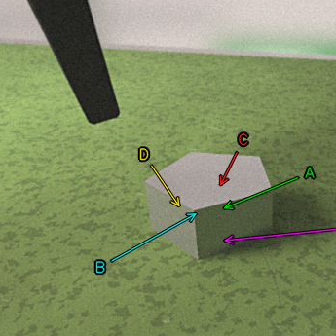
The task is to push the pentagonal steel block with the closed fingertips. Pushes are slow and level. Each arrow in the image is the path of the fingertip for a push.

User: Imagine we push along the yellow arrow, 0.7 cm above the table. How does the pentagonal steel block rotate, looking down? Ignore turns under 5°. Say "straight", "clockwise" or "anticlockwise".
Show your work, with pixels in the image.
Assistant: The push goes from [151, 165] to [179, 205].
In the image, it goes mostly down.
The center of mass is at [214, 199]. Projected to the push's height, it's at [214, 209].
The push's line passes left of the center of mass.
Pushing down, left of the center of mass, turns it counterclockwise.
Answer: anticlockwise
